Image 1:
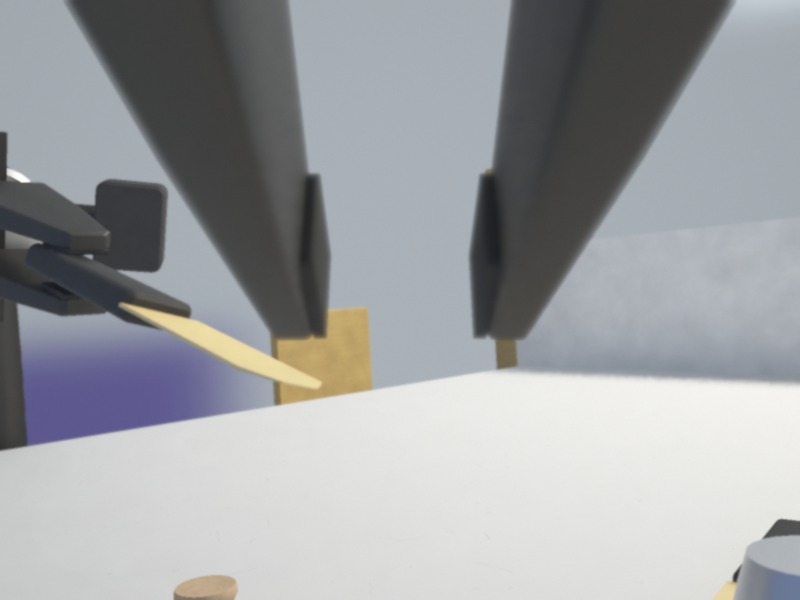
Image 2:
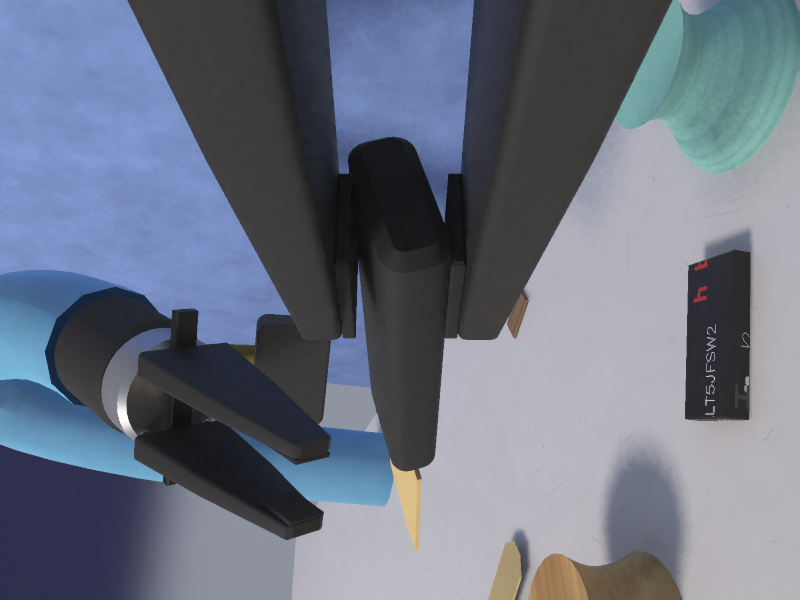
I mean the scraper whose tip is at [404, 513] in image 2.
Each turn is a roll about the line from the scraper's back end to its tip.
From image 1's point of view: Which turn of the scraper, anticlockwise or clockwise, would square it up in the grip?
anticlockwise
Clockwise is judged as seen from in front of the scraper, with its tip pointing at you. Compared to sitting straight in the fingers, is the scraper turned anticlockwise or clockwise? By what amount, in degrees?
clockwise, 16°
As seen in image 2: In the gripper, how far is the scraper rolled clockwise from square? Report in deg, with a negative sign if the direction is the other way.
-16
